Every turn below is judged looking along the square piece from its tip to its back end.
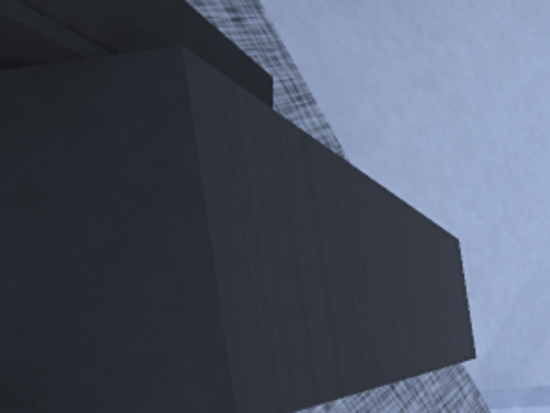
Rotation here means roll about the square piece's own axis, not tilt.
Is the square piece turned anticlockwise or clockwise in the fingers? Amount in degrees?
9 degrees clockwise
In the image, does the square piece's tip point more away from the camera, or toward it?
away
